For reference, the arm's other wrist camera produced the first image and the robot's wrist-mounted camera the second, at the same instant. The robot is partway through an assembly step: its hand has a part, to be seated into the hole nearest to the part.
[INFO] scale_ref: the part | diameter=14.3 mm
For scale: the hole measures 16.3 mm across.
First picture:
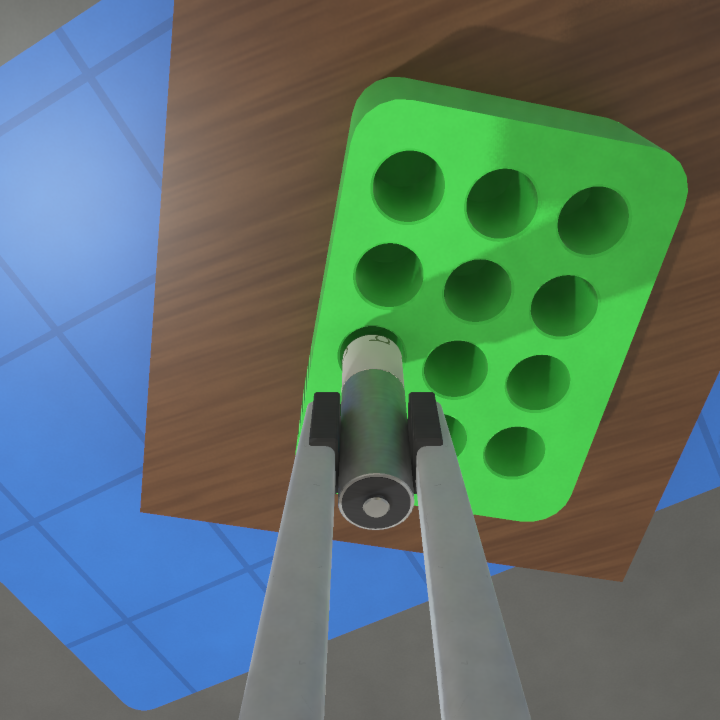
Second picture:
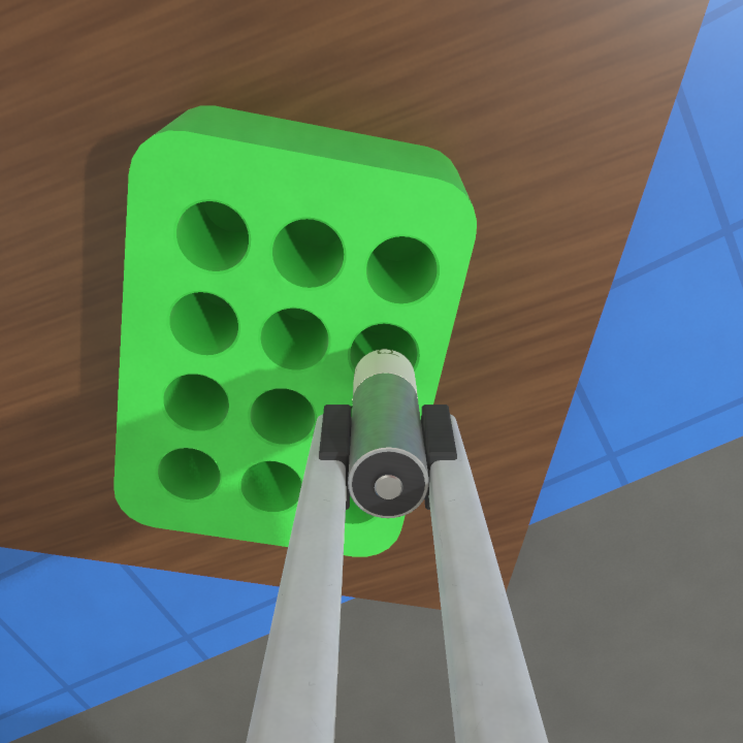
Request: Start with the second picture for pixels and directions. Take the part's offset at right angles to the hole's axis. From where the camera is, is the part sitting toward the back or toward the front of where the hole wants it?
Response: back
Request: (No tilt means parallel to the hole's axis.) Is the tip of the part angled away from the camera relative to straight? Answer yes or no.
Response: yes
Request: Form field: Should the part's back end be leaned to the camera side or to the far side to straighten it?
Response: The back end should be leaned 4.9° to the far side.
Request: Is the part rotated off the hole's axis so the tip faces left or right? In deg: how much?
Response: Left, 0.2°
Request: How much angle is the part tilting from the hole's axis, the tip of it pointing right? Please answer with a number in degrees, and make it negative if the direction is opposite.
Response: -0.2
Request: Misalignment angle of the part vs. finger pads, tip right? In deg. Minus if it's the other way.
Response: 0.0
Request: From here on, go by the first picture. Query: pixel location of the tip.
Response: (372, 359)
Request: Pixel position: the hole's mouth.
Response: (372, 356)
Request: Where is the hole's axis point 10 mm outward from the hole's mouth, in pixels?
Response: (372, 375)
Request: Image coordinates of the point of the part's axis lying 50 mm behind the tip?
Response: (376, 503)
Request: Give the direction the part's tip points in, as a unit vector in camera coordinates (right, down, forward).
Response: [0.00, -0.54, 0.84]
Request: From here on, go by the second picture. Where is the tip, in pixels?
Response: (384, 377)
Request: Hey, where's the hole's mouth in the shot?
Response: (383, 355)
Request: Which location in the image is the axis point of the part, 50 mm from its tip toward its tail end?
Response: (388, 484)
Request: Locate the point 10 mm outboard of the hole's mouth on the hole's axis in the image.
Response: (384, 374)
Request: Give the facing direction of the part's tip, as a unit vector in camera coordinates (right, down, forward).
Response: [0.00, -0.37, 0.93]
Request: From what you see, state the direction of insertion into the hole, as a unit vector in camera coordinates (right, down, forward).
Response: [0.00, -0.45, 0.89]
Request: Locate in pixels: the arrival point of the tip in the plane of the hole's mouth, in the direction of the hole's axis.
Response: (383, 365)
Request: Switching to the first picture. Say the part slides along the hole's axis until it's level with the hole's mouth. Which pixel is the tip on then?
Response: (371, 347)
